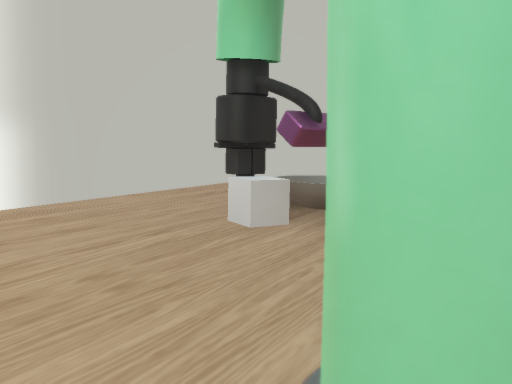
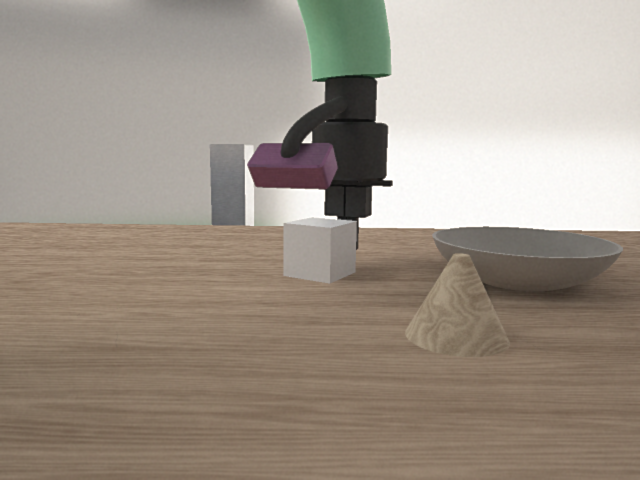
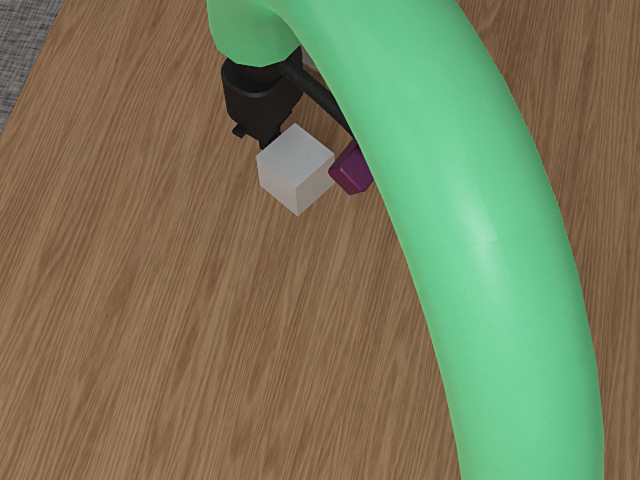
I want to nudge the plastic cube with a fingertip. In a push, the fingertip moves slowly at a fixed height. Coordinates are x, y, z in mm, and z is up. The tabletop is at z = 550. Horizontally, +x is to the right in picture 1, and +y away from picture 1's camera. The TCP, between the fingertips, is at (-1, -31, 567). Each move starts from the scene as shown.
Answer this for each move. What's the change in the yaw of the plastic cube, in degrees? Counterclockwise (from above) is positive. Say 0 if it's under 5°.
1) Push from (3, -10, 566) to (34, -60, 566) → -33
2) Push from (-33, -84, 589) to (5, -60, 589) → -29
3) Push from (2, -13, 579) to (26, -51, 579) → -20
